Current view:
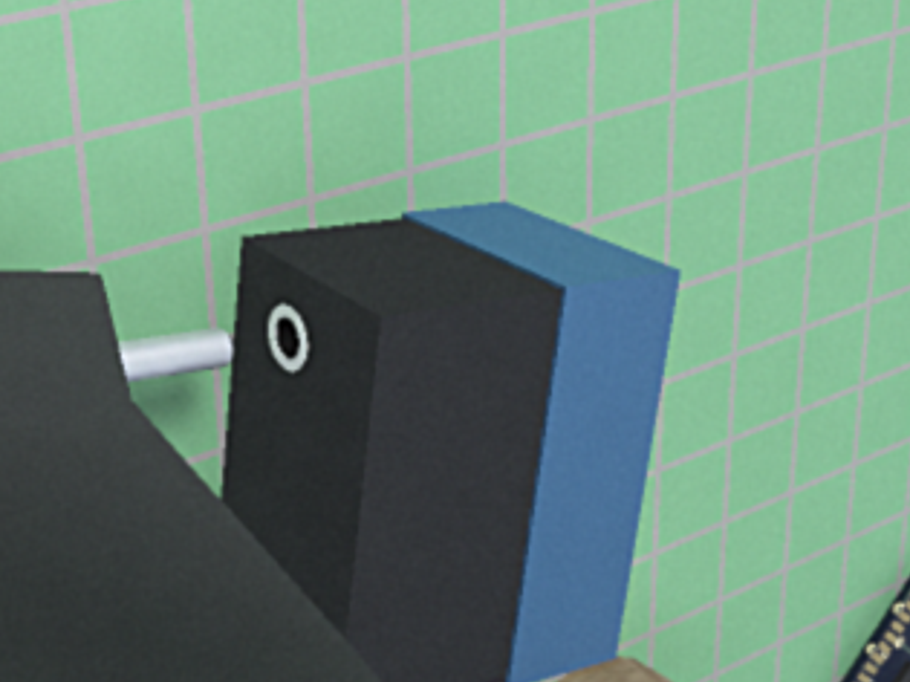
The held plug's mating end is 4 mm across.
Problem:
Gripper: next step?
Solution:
It's lined up and straight, so push it straight in.
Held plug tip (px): (226, 346)
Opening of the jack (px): (287, 337)
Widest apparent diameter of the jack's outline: 44 px
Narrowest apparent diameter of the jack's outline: 24 px
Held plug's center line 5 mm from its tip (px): (182, 353)
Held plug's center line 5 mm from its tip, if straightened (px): (182, 353)
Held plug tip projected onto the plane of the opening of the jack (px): (287, 337)
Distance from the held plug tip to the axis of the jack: 0 mm
